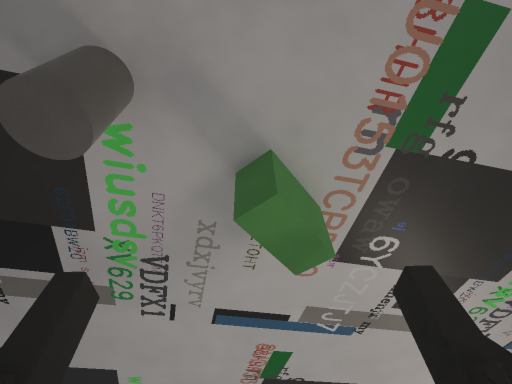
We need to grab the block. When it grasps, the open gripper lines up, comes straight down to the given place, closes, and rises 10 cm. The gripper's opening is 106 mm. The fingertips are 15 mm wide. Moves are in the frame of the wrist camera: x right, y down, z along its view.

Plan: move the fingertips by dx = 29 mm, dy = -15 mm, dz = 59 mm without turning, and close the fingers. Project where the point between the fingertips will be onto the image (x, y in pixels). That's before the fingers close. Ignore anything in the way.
[304, 222]

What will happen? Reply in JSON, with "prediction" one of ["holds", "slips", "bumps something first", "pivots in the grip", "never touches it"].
{"prediction": "holds"}
